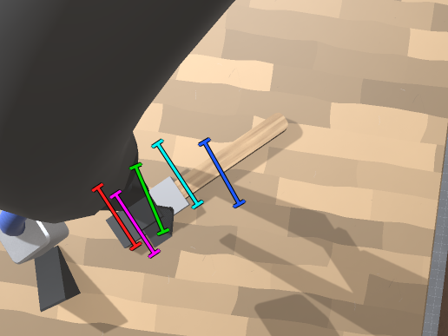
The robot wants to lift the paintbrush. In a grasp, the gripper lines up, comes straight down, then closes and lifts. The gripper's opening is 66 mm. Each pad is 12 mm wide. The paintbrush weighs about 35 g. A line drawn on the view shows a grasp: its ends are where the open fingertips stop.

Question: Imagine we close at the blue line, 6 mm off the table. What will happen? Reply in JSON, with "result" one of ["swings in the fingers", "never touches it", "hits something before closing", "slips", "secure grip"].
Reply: {"result": "secure grip"}
